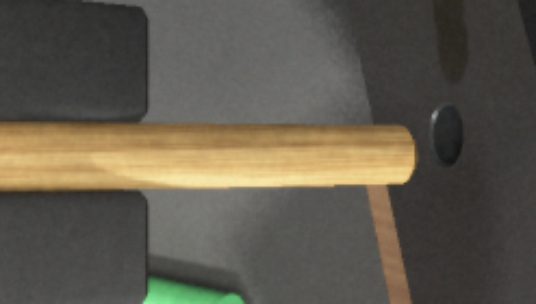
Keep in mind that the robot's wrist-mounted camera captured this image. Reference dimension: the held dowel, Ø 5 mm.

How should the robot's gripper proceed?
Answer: Move the held dowel 2 mm up in the image and 3 mm farther from the camera. Then push it straight in.
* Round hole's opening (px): (445, 134)
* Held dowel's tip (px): (407, 154)
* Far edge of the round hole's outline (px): (430, 134)
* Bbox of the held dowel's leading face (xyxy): [397, 134, 417, 174]
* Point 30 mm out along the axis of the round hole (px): (113, 131)
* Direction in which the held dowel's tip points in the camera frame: [0.81, 0.00, 0.58]
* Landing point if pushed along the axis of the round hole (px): (465, 154)
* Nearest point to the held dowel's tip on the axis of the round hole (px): (388, 134)
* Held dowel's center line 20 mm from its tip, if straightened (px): (180, 154)
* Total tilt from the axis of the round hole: 0.4°
